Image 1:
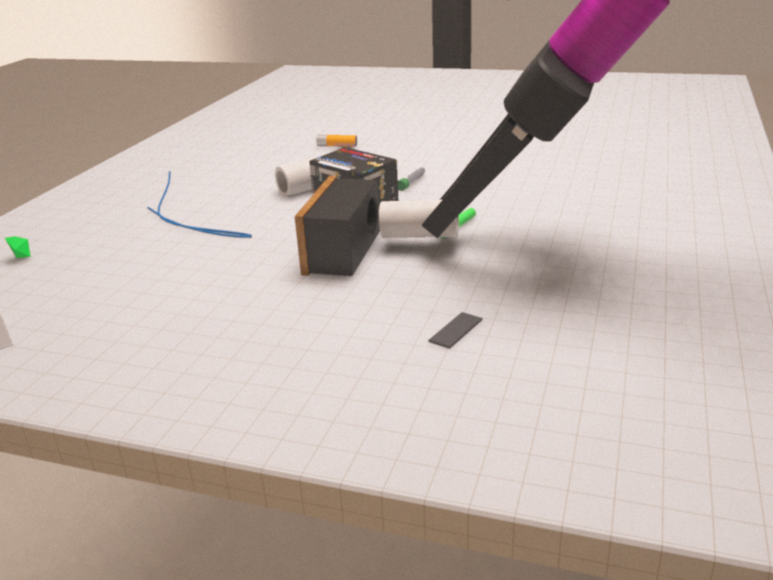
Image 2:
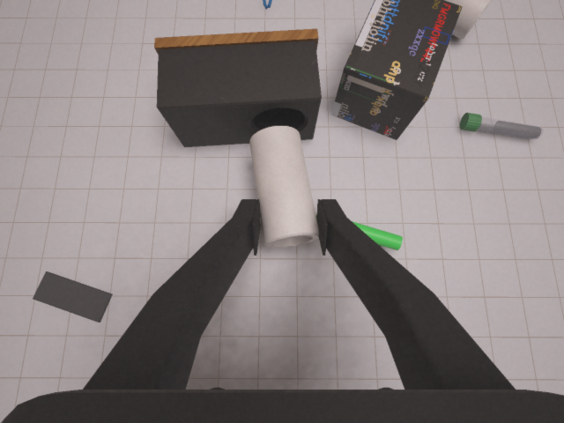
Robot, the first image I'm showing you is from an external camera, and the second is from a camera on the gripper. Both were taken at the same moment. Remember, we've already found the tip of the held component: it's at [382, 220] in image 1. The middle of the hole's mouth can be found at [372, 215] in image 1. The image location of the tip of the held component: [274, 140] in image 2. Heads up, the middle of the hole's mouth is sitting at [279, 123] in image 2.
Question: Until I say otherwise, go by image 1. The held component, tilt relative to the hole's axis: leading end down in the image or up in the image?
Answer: Down
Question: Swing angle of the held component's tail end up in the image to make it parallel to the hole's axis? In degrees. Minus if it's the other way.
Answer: -5
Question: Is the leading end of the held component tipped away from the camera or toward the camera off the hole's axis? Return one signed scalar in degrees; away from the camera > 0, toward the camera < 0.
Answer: -4
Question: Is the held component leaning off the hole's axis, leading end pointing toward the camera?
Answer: Yes
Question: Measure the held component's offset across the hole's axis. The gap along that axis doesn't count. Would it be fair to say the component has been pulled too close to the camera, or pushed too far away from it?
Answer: pulled
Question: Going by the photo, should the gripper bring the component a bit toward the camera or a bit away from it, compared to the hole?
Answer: A bit away from the camera, 2.6 mm.
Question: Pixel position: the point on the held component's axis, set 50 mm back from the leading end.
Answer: [438, 218]
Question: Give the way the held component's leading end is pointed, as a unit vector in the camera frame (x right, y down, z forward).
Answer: [-0.98, 0.01, 0.18]
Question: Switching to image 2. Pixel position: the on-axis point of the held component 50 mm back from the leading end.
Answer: [287, 214]
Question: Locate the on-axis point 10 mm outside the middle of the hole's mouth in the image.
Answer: [280, 138]
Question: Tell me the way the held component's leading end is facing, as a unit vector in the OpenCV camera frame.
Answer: [-0.16, -0.95, 0.28]
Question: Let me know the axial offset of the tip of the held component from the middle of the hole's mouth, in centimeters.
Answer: 1.00 cm
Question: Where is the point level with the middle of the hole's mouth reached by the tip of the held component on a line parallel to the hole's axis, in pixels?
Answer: [273, 125]
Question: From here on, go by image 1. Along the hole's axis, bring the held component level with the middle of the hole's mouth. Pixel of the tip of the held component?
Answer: [371, 219]
